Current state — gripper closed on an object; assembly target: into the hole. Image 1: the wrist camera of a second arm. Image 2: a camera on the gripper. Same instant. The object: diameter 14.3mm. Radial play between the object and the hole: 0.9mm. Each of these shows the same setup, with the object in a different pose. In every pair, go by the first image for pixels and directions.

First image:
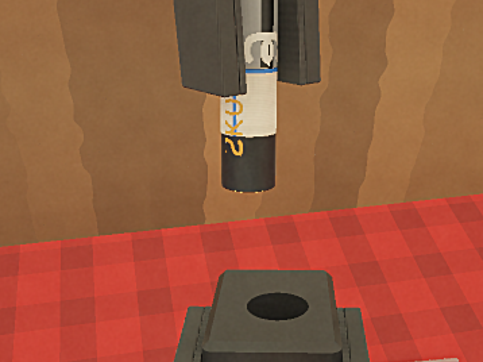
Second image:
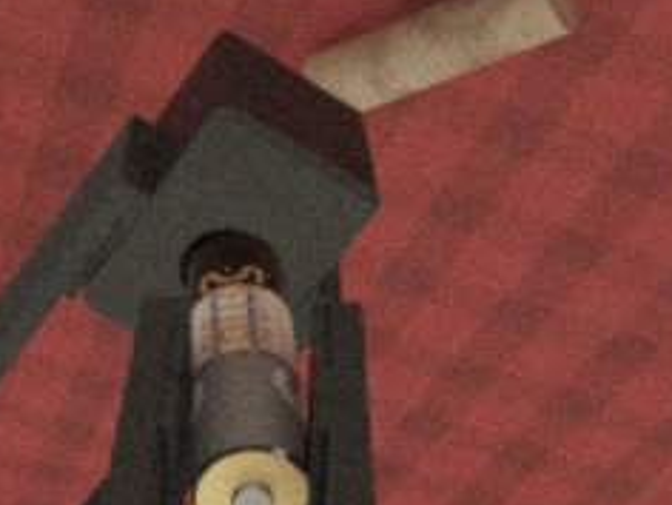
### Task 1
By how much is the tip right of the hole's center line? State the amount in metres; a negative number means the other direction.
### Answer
-0.0074
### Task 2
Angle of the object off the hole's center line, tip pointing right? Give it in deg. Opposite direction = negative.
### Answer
-1.0
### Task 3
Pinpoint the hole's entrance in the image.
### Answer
(277, 305)
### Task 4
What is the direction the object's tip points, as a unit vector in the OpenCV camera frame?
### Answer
[-0.01, 0.95, 0.32]

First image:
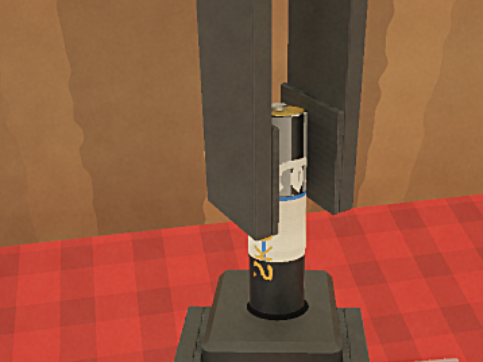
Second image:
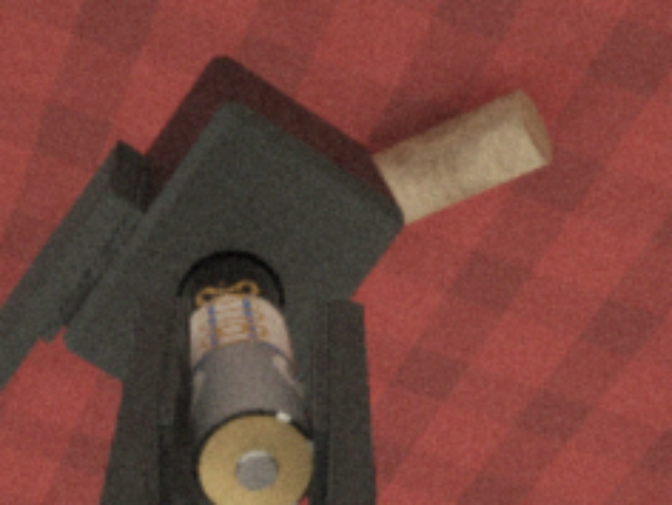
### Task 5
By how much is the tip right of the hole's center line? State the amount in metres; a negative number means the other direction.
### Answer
-0.0002
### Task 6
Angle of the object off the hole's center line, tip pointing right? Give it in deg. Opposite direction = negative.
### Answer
-0.2
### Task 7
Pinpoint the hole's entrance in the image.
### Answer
(277, 305)
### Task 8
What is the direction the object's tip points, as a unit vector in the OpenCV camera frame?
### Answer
[0.00, 0.94, 0.34]

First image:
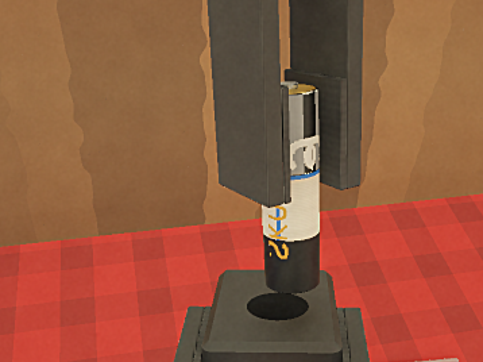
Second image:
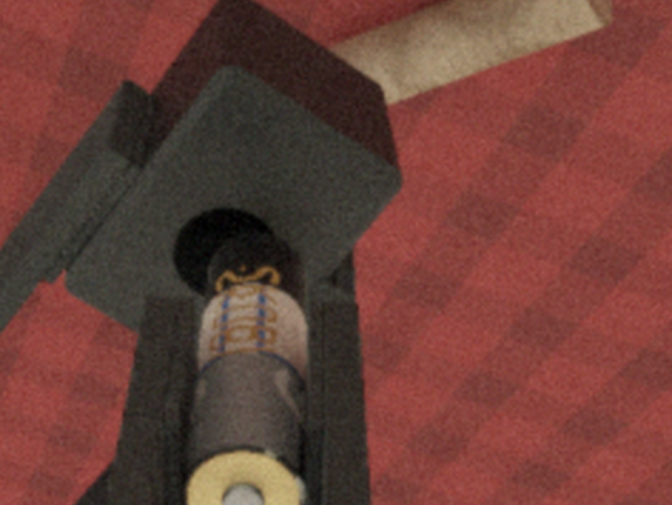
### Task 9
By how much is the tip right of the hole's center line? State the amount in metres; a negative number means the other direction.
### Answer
0.0038
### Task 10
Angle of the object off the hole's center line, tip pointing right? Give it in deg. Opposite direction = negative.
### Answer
1.6
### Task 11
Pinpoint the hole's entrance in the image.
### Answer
(277, 305)
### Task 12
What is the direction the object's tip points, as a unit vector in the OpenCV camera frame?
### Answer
[0.03, 0.93, 0.36]

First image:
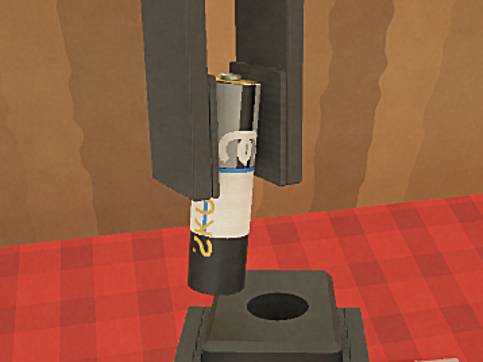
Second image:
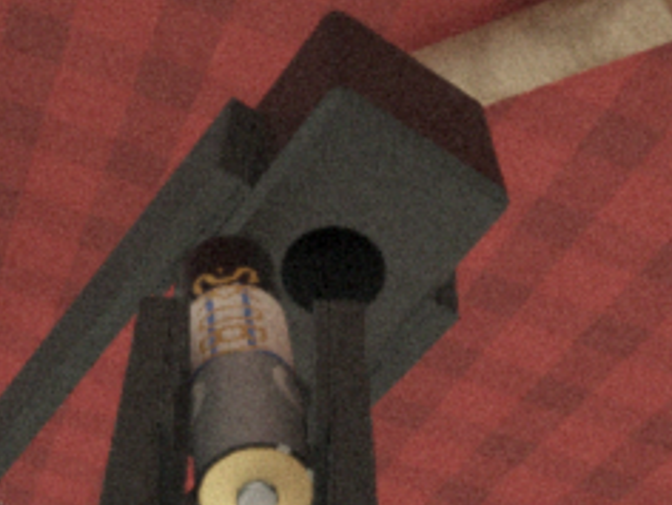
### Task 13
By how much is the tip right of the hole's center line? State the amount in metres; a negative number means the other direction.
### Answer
-0.0156
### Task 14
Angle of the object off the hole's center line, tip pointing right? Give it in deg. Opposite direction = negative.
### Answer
-5.4
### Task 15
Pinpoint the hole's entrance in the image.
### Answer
(277, 305)
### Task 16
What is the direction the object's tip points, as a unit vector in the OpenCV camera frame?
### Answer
[-0.09, 0.96, 0.27]

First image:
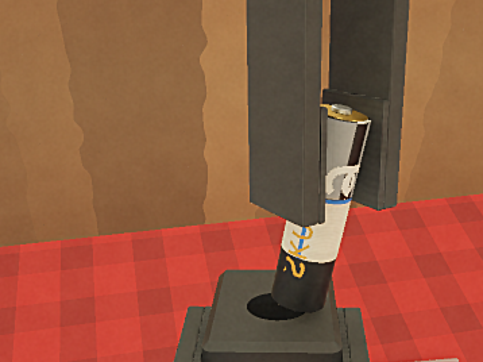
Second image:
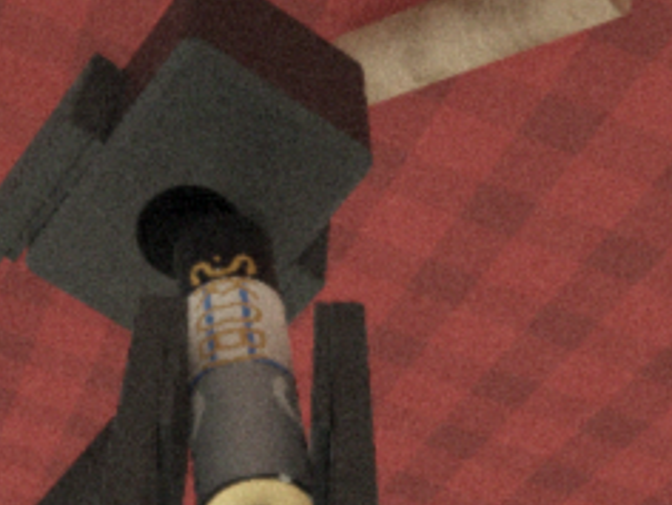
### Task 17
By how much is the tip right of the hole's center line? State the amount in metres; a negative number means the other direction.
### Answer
0.0052
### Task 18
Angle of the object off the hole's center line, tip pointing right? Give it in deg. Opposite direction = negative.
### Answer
-11.1
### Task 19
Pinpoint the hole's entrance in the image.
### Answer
(277, 305)
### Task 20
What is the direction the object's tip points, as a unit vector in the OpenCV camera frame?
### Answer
[-0.19, 0.90, 0.38]
